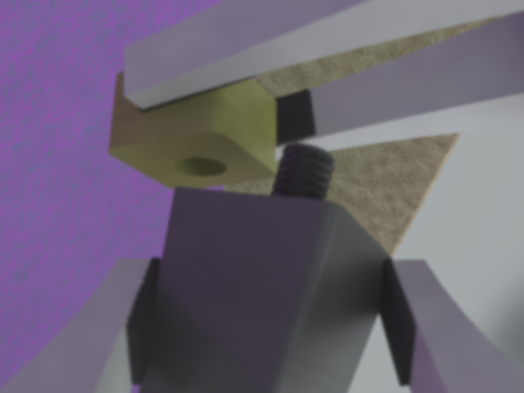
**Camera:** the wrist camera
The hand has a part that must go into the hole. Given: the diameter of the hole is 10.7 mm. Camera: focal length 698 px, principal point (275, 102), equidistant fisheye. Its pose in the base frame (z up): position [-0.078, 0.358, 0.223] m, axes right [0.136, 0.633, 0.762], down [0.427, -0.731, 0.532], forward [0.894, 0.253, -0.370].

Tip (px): (309, 154)
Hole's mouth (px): (200, 167)
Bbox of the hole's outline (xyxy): [172, 157, 227, 176]
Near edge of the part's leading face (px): (312, 144)
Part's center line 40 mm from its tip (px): (248, 375)
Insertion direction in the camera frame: [0.00, -0.90, 0.43]
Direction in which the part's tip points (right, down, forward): [0.26, -0.87, 0.42]
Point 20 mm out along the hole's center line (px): (196, 268)
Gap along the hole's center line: 2.0 mm
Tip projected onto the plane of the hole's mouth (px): (309, 143)

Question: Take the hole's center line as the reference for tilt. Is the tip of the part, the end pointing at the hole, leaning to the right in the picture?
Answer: Yes

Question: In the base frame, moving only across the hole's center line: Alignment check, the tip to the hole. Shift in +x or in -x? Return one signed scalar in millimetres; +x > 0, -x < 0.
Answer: 9.5

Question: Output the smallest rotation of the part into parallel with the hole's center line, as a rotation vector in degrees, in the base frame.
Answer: [-15, 2, 2]

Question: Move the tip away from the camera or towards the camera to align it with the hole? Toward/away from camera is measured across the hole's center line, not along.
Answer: Away

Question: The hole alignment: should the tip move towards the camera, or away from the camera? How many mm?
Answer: Away, 13.2 mm

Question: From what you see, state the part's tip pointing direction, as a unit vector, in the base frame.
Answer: [0.04, 0.91, -0.42]
